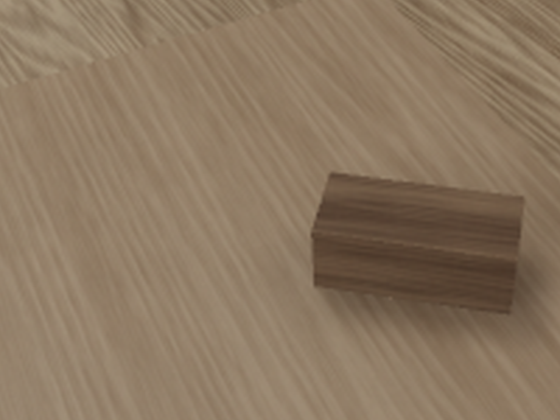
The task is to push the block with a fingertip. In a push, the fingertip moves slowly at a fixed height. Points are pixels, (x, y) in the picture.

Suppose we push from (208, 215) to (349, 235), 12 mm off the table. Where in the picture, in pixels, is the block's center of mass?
(418, 242)

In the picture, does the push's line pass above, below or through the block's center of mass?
Through it

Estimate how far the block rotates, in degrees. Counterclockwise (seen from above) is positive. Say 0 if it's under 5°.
0
